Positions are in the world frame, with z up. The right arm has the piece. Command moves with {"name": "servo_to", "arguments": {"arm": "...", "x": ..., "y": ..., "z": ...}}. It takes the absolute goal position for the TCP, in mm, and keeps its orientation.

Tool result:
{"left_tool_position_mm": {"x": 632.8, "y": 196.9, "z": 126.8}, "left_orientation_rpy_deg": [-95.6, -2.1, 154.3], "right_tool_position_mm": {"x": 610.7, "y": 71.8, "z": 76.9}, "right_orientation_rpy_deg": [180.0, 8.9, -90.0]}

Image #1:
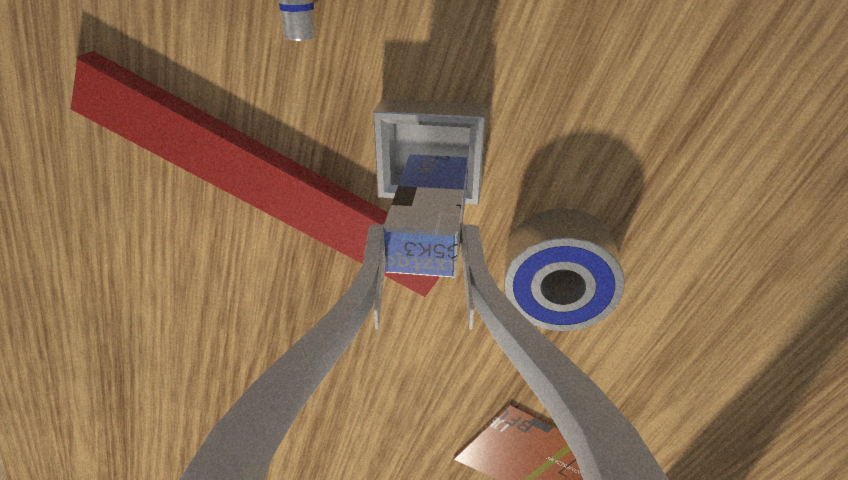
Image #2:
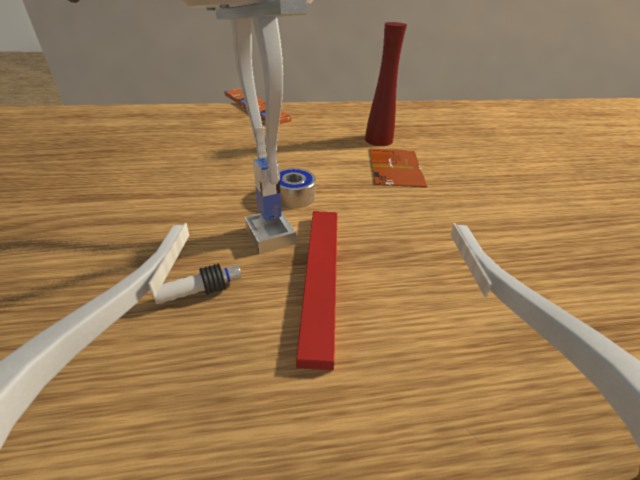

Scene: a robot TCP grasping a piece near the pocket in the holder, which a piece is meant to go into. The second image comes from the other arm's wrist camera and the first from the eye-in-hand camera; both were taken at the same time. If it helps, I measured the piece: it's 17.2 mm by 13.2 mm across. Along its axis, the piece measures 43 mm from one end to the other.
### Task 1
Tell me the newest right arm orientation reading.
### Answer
[180.0, 8.9, -90.0]

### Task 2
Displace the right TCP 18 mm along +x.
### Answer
{"name": "servo_to", "arguments": {"arm": "right", "x": 628.7, "y": 71.8, "z": 76.9}}
